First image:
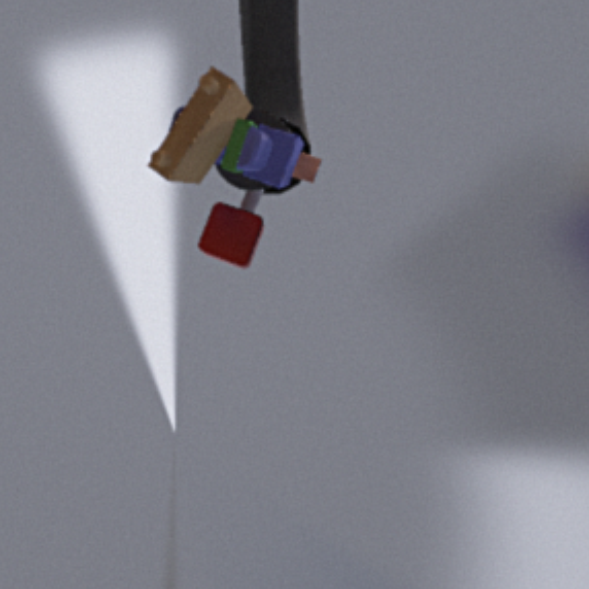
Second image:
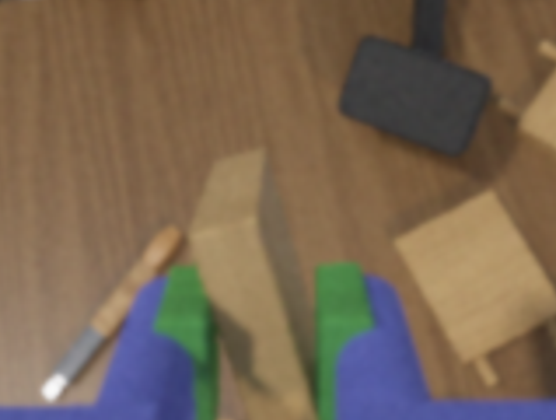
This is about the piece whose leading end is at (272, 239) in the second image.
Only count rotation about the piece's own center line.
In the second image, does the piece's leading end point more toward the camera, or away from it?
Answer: Away

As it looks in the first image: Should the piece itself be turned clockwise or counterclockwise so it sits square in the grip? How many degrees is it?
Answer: Counterclockwise, 15°

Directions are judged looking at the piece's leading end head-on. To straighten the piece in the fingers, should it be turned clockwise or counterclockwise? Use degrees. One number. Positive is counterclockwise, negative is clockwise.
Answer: 15
